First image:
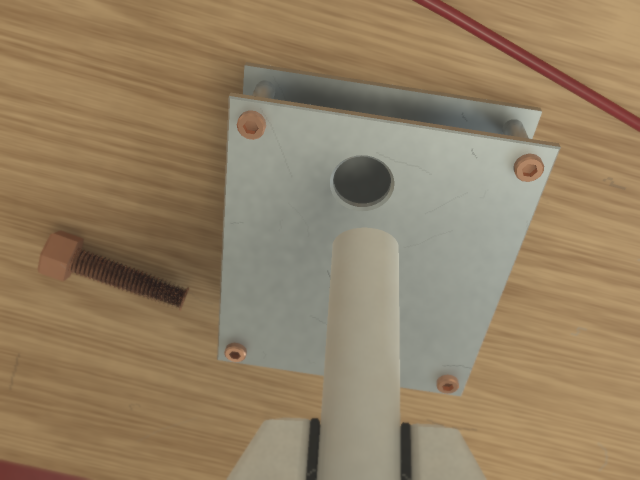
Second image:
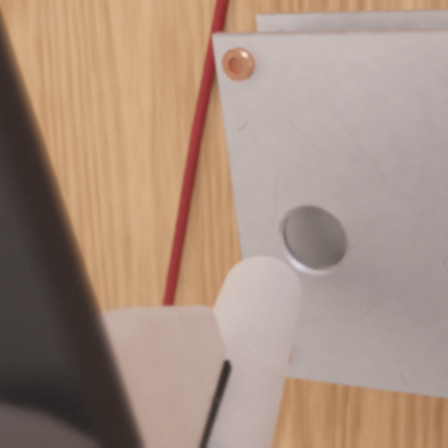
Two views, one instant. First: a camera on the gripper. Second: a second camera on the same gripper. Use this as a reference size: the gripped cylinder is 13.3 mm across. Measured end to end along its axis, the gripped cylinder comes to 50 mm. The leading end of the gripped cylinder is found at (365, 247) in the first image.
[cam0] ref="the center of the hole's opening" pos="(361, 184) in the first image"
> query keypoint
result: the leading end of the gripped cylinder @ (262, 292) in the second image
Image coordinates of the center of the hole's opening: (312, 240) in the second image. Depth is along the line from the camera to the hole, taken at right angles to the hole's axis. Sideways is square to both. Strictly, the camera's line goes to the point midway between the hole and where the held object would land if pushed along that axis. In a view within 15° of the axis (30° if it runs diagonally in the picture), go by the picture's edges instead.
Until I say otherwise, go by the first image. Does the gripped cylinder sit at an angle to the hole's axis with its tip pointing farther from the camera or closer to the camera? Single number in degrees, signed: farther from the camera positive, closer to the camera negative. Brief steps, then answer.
If it were straight, the gripped cylinder would be seen about 36° from end-on
It's seen about 55° from end-on
Its tail end leans 55 - 36 = 19° farther from the camera, so its tip points closer to the camera
Final answer: -19

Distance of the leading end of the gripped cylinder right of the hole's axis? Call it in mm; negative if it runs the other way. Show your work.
Tip at (365, 247), hole at (361, 184)
Gap along the axis ≈ 23.5 mm
Pushed straight in, it lands at (367, 187)
Its miss has a component of 5.6 px right
Scale that way ≈ 4.33 px/mm
Offset = 5.6 / 4.33 = 1.3 mm
Final answer: 1.3

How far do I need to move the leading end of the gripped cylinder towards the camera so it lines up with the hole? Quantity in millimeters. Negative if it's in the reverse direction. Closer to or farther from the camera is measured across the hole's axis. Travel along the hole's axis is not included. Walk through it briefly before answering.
The first image: tip at (365, 247), hole at (361, 184)
The second image: tip at (262, 292), hole at (312, 240)
Let g be the gap along the axis, d the offset away from the first image's camera, and s the offset to the right in the first image
s ≈ 1.3 mm
In the first image it looks 12.6 mm out along the axis: 0.5 g + 0.86 d - 0.01 s = 12.6
In the second image it looks 12.1 mm out along the axis: 0.57 g - 0.64 d - 0.52 s = 12.1
Solving: g = 23.5 mm, d = 1.0 mm
Final answer: 1.0
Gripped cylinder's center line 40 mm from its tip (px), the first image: (359, 448)
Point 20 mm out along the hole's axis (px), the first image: (359, 233)
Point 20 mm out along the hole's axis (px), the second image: (268, 290)
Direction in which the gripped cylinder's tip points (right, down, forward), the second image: [0.01, -0.22, 0.98]
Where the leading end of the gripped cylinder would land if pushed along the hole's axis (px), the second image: (315, 234)

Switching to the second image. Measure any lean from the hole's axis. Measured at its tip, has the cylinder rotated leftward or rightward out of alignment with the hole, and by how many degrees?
Leftward, 11°

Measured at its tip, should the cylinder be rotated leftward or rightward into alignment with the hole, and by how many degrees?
Rightward, 11°
